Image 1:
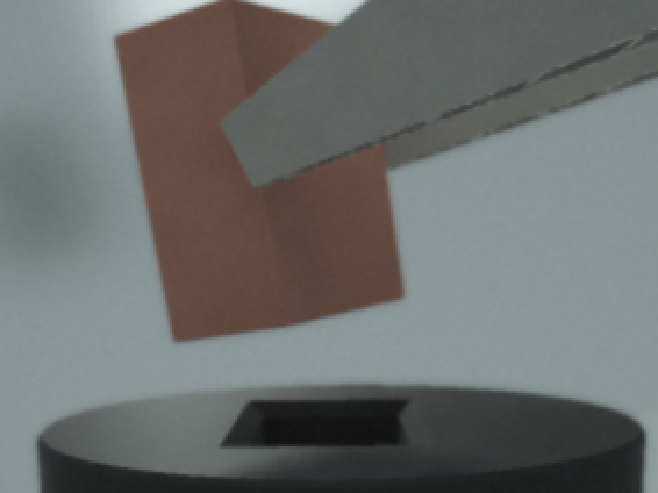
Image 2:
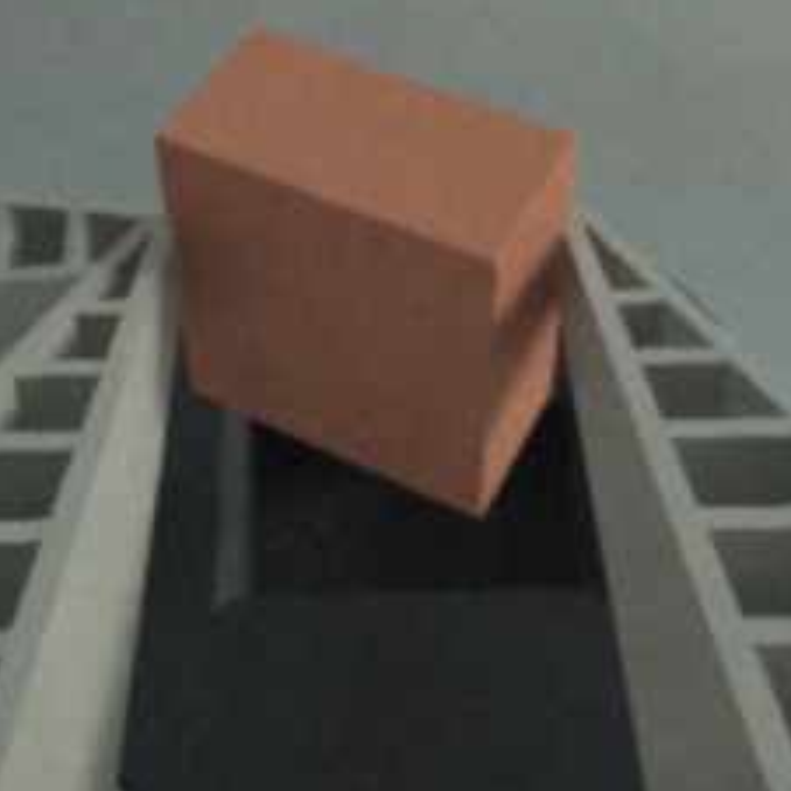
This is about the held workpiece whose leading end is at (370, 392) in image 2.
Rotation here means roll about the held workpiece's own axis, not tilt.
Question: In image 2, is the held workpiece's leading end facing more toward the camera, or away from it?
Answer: away
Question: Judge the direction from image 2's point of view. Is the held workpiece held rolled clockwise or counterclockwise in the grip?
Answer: clockwise
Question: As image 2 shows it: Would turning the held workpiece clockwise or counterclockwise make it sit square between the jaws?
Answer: counterclockwise
